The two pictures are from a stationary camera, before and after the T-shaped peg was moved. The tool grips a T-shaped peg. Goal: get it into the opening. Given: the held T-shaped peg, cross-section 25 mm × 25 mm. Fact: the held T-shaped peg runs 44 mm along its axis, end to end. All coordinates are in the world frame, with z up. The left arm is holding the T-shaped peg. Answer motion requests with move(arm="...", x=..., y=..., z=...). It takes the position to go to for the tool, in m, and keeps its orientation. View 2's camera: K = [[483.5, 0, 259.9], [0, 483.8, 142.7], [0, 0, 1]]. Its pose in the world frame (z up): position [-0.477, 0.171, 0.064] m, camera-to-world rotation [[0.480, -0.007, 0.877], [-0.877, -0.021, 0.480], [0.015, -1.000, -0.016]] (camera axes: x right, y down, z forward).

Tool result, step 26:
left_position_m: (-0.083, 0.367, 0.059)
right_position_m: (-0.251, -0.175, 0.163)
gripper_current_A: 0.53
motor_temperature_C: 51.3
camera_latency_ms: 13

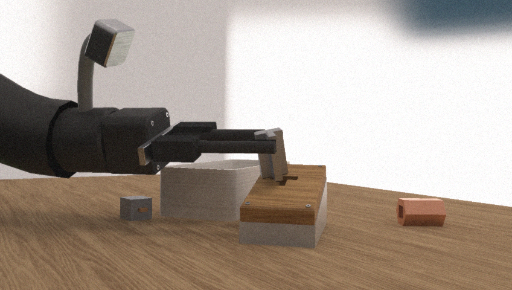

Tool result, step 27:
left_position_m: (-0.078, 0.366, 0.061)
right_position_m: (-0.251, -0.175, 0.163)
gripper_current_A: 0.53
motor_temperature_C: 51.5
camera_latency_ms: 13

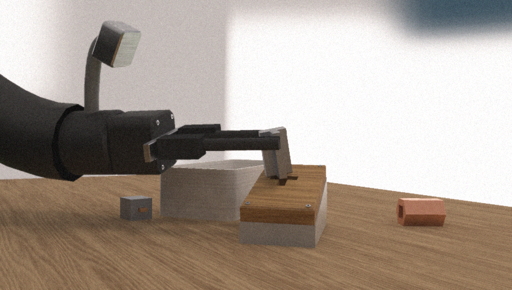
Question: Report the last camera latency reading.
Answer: 13 ms
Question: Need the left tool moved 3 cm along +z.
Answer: move(arm="left", x=-0.078, y=0.366, z=0.091)
